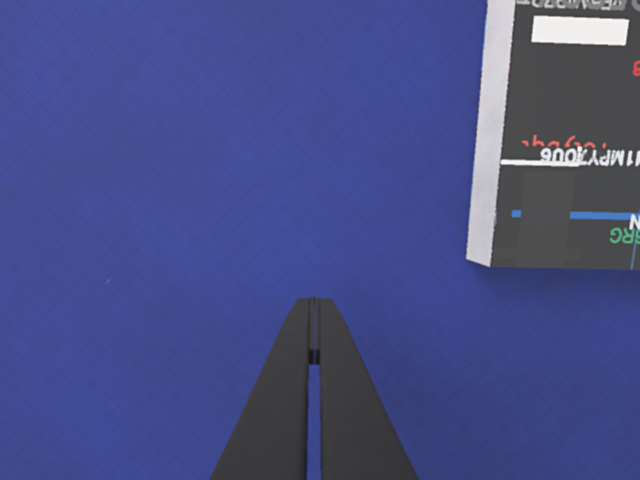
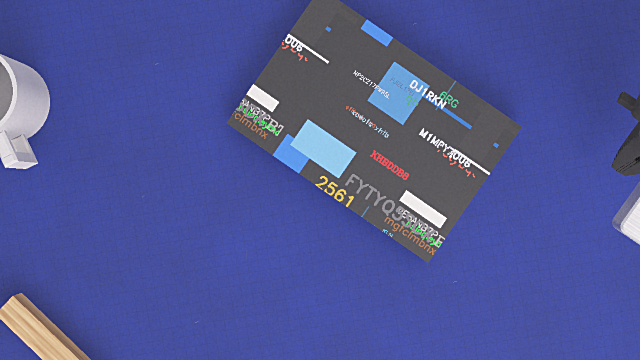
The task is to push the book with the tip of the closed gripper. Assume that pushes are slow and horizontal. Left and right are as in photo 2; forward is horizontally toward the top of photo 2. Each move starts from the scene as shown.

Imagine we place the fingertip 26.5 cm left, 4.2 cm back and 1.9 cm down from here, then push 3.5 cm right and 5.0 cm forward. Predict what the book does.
It slides along with almost no turn.

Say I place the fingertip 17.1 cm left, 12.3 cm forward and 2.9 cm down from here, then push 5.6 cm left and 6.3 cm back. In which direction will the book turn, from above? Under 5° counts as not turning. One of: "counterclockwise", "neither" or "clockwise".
counterclockwise

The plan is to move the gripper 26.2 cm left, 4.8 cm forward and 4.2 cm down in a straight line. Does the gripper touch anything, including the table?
Yes

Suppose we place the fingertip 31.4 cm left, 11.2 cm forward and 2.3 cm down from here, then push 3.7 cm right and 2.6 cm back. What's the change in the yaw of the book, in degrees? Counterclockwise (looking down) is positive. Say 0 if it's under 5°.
0

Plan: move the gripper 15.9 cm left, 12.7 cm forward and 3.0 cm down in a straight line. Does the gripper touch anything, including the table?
No

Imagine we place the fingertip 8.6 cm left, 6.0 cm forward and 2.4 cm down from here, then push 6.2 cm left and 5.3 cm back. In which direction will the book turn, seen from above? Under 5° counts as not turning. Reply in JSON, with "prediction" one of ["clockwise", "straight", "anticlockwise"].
{"prediction": "clockwise"}
